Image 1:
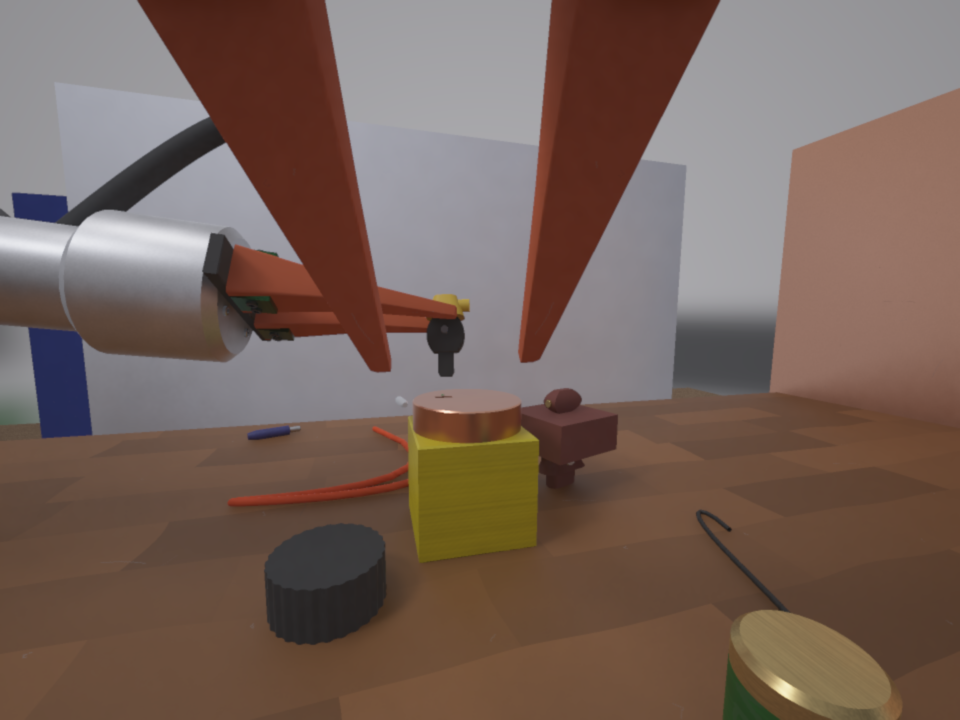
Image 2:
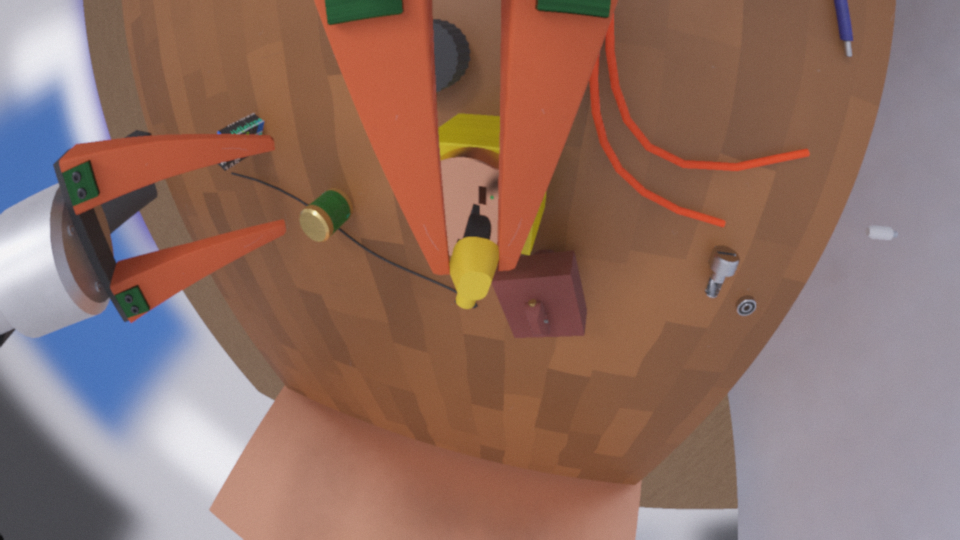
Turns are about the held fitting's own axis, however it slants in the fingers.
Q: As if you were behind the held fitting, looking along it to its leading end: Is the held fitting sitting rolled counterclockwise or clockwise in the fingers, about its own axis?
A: Clockwise
